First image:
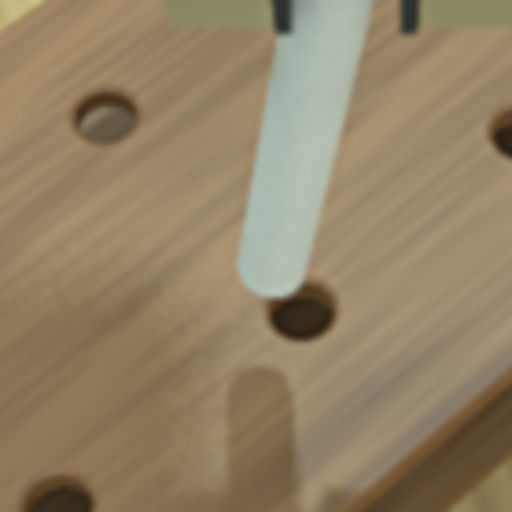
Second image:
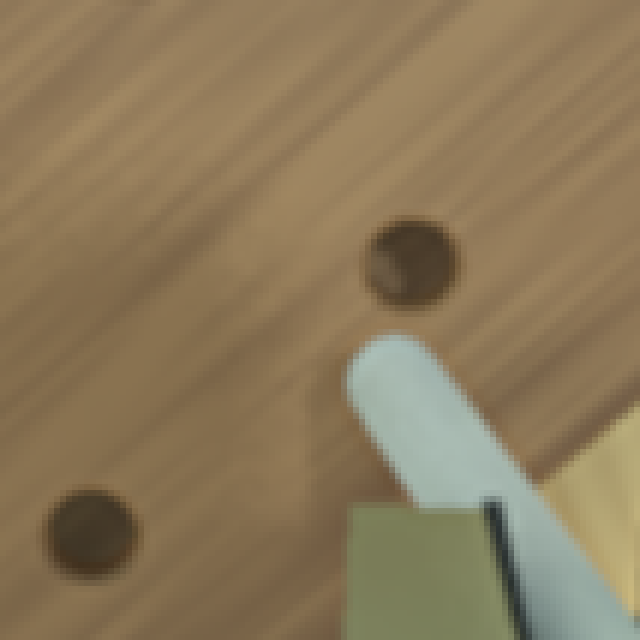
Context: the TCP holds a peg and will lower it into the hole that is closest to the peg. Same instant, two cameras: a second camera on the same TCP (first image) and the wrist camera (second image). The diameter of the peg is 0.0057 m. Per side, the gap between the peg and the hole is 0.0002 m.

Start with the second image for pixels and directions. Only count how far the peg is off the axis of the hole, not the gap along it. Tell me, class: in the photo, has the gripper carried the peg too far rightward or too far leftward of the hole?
It has carried it too far leftward.
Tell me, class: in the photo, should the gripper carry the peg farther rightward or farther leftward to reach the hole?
It should carry it farther rightward.
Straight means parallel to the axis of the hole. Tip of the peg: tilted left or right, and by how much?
Left by 8°
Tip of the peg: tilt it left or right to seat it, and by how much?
Right by 8°
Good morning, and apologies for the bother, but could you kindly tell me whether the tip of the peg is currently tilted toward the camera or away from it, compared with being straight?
Toward
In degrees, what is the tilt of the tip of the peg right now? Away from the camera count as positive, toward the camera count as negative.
-2°
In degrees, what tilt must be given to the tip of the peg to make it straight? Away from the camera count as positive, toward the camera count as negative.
+2°
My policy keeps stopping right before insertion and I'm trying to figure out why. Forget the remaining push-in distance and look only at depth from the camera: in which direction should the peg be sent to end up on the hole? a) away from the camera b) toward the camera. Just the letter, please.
b
